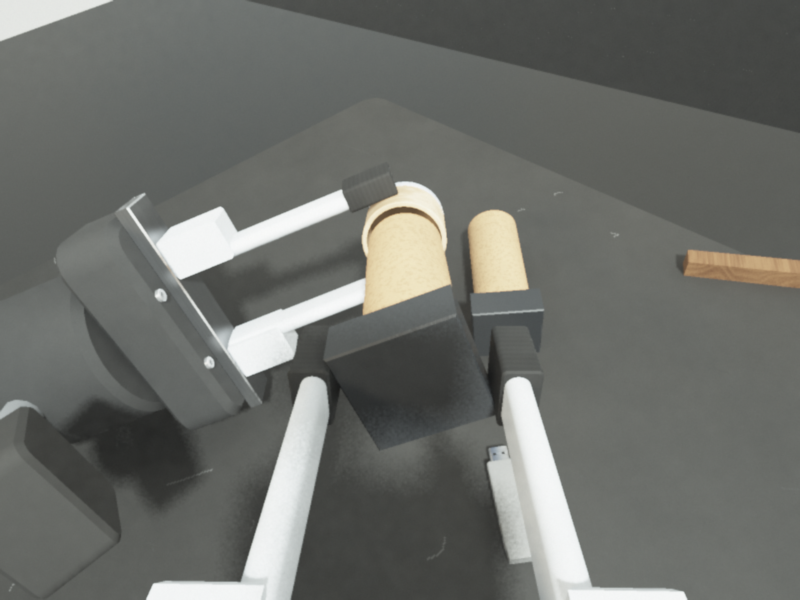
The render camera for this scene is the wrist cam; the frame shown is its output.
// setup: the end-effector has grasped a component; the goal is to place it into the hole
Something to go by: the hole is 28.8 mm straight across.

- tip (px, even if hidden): (405, 246)
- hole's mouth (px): (404, 242)
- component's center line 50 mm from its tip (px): (410, 319)
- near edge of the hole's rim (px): (405, 206)
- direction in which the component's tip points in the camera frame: [-0.02, -0.52, 0.86]
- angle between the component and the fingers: 2.7°
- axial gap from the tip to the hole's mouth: 3.1 mm
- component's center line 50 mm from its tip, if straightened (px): (402, 318)
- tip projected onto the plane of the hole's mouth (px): (405, 242)
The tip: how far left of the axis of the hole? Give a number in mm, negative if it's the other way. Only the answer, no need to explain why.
-0.4
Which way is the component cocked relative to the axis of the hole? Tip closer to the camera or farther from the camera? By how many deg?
0.0°
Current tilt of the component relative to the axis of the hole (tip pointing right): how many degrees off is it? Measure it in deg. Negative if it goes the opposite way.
-2.6
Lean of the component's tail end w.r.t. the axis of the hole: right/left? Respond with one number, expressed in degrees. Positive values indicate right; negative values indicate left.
2.6
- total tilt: 2.6°
